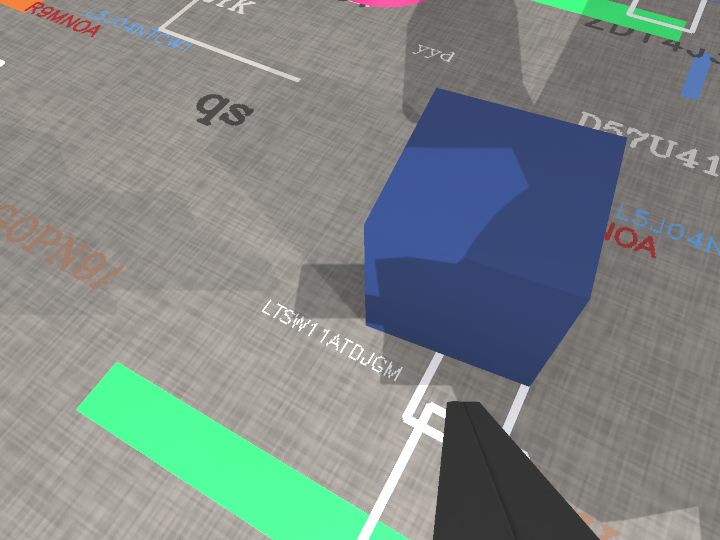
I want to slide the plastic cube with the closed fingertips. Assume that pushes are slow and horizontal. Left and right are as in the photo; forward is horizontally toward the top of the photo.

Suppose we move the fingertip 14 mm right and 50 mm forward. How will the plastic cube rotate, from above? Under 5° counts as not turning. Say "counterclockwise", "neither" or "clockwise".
neither
